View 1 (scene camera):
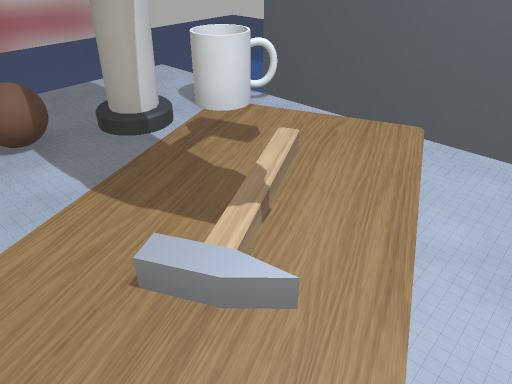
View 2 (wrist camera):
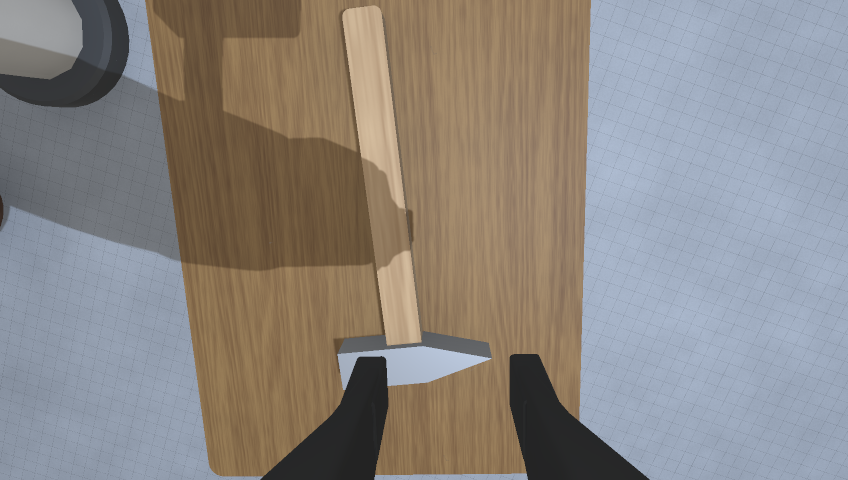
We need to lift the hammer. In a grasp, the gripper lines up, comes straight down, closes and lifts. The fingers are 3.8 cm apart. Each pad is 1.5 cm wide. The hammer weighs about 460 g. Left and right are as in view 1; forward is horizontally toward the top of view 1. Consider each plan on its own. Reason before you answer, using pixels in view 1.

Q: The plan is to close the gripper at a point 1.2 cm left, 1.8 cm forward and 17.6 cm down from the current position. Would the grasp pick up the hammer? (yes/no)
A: Open fingertips: [247, 202] and [293, 212]
Their height above the table: 1.1 cm
Way in: a finger hits the hammer at [250, 189].
Answer: no

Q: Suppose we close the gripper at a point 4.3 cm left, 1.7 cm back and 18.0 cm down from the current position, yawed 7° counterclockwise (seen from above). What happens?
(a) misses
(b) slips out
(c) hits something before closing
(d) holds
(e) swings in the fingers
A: Open fingertips: [203, 235] and [253, 243]
Their height above the table: 0.8 cm
Way in: clear.
The fingers overlap it by 1.1 cm from their tips.
Width at the pads: 2.2 cm
Once gripped, the pads press on it head-on.
Weight: about 460 g
Center of mass: [213, 258], 2.6 cm horizontally from the middle of where it's gripped
The pads can hold that.
Answer: d

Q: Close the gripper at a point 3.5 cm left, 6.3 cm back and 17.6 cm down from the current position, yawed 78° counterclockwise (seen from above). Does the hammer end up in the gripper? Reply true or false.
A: Open fingertips: [217, 301] and [253, 263]
Their height above the table: 1.2 cm
Way in: clear.
The fingers overlap it by 1.4 cm from their tips.
Width at the pads: 2.6 cm
Once gripped, the pads press on it about 10° from head-on.
Weight: about 460 g
Center of mass: [213, 258], 2.6 cm horizontally from the middle of where it's gripped
The pads can hold that.
Answer: true

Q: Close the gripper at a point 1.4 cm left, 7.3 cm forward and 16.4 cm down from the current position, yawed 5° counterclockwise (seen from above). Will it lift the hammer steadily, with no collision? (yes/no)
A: Open fingertips: [245, 157] and [287, 163]
Their height above the table: 2.4 cm
Way in: clear.
Between the pads: nothing. They close 0.5 cm short of it.
Answer: no

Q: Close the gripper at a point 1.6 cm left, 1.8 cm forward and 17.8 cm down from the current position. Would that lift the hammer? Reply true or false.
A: Open fingertips: [242, 204] and [287, 214]
Their height above the table: 0.9 cm
Way in: a finger hits the hammer at [237, 199].
Answer: false

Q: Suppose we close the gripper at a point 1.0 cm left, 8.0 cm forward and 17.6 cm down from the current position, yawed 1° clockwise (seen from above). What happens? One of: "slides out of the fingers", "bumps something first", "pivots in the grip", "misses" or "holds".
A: Open fingertips: [251, 164] and [289, 172]
Their height above the table: 1.2 cm
Way in: clear.
The fingers overlap it by 0.8 cm from their tips.
Width at the pads: 2.4 cm
Once gripped, the pads press on it about 5° from head-on.
Weight: about 460 g
Center of mass: [213, 258], 12.9 cm horizontally from the middle of where it's gripped
That's more twist than the pads can resist.
Answer: pivots in the grip

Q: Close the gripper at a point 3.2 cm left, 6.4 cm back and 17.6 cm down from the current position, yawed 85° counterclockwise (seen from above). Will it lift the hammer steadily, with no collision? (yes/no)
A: Open fingertips: [225, 306] and [254, 265]
Their height above the table: 1.1 cm
Way in: clear.
The fingers overlap it by 1.5 cm from their tips.
Width at the pads: 2.4 cm
Once gripped, the pads press on it about 10° from head-on.
Weight: about 460 g
Center of mass: [213, 258], 2.8 cm horizontally from the middle of where it's gripped
The pads can hold that.
Answer: yes
